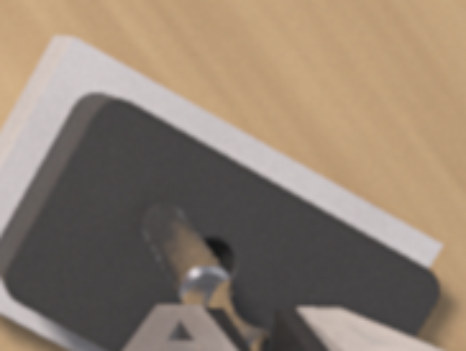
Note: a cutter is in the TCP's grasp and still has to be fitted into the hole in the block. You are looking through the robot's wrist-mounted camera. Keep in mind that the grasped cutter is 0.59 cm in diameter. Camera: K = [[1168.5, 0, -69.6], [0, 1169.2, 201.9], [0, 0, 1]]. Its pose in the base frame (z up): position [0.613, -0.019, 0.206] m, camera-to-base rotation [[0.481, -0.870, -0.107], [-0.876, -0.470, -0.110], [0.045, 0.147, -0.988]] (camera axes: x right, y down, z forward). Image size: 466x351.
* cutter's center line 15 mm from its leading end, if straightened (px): [191, 242]
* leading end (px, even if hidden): [162, 222]
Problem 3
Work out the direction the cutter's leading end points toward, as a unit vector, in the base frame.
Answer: [0.14, 0.03, -0.99]
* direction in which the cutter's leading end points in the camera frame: [0.00, -0.28, 0.96]
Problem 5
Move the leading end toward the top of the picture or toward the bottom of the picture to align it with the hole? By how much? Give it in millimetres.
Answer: 6 mm down
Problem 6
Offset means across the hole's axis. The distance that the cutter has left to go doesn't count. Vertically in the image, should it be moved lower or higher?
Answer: Lower
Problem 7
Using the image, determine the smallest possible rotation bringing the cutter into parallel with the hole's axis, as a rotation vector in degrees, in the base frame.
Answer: [-2, 8, 0]
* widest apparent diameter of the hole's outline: 46 px
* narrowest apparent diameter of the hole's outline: 43 px
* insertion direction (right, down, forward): [-0.05, -0.15, 0.99]
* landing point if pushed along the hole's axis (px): [157, 218]
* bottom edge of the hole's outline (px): [212, 284]
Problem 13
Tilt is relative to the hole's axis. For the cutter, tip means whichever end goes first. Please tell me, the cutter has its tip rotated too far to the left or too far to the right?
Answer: Too far to the right.
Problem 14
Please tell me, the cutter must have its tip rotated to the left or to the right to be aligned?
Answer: To the left.
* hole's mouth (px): [213, 261]
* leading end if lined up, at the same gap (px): [219, 266]
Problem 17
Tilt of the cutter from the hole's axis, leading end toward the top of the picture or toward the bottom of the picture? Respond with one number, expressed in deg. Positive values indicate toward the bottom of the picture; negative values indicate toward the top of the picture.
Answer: -7.9
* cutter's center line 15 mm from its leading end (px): [185, 258]
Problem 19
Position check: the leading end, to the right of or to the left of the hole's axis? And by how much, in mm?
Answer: 8 mm left
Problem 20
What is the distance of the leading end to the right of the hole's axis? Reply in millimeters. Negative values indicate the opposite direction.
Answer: -8
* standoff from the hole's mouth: 3 mm
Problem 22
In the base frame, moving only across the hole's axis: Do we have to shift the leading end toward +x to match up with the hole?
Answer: no
